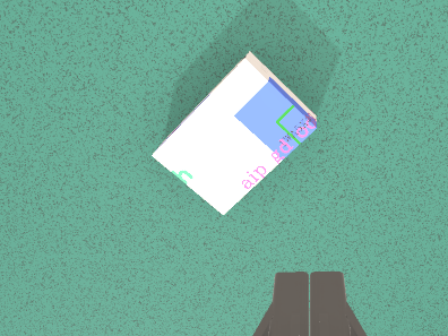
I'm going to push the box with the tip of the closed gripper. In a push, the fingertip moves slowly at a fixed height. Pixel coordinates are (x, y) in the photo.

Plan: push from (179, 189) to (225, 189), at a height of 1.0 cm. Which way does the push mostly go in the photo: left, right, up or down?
right

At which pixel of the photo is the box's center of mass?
(236, 135)

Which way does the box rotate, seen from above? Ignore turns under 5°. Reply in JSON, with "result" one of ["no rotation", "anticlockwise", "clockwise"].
{"result": "anticlockwise"}
